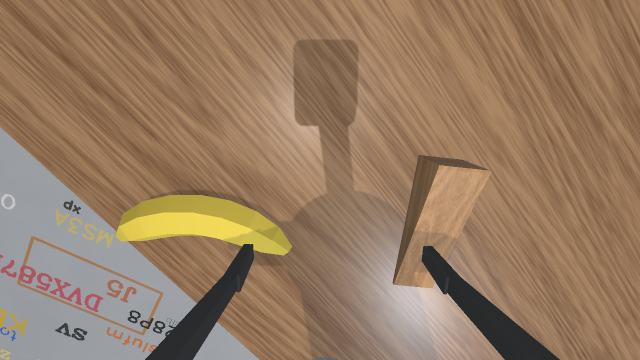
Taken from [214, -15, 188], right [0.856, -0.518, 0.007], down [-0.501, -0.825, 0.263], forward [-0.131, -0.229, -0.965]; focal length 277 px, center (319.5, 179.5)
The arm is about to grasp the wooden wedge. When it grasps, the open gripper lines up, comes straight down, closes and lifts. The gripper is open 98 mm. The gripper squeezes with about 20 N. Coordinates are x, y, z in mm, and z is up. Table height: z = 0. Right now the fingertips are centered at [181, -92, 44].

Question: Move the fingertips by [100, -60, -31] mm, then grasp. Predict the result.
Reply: A finger hits the wooden wedge on the way in.

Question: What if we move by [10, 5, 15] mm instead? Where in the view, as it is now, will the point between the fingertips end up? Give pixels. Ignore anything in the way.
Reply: [351, 251]

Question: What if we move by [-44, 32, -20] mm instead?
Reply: [252, 229]

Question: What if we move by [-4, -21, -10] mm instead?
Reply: [348, 271]

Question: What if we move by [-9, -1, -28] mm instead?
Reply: [325, 238]

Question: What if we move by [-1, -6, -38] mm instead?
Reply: [337, 232]

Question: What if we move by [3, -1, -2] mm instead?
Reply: [343, 249]
